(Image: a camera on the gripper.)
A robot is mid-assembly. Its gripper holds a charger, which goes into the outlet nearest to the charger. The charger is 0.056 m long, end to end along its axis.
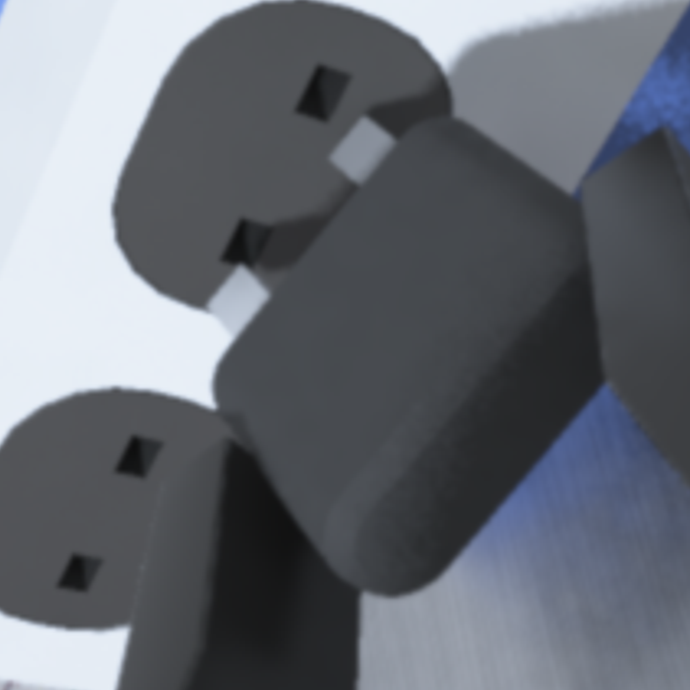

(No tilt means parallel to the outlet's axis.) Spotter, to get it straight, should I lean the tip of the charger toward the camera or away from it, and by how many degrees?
Toward the camera, 11°
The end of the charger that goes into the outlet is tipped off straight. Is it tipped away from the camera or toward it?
away
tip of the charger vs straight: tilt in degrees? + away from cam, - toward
+11°
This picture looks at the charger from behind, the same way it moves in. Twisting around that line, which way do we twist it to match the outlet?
Counterclockwise.
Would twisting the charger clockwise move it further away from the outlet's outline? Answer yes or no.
Yes
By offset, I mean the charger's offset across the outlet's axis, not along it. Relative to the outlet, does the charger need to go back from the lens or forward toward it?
Forward toward the lens, 2.6 mm.
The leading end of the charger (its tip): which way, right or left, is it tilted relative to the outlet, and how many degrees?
Left, 14°
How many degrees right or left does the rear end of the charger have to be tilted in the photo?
14° left.
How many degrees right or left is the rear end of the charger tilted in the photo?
14° right.
